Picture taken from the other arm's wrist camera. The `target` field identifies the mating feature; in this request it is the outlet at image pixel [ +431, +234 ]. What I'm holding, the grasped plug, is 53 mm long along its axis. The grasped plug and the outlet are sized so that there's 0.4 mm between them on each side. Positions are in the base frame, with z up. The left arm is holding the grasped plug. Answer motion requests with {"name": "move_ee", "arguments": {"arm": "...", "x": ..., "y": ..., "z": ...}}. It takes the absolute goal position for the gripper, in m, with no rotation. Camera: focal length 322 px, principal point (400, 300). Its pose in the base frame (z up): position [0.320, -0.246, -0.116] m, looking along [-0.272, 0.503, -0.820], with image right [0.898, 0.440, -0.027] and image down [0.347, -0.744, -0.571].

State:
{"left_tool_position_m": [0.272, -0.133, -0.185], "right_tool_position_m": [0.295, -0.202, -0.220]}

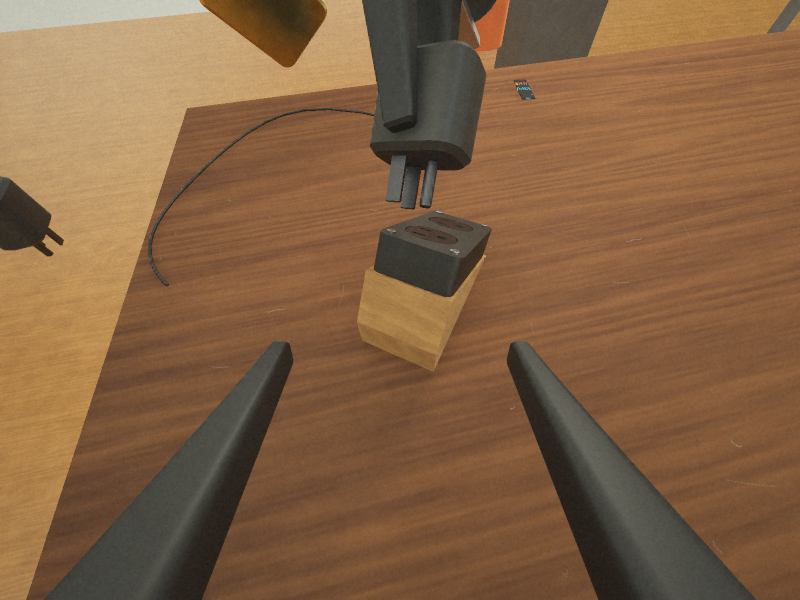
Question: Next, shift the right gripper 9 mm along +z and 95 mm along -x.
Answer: {"name": "move_ee", "arguments": {"arm": "right", "x": 0.200, "y": -0.202, "z": -0.211}}
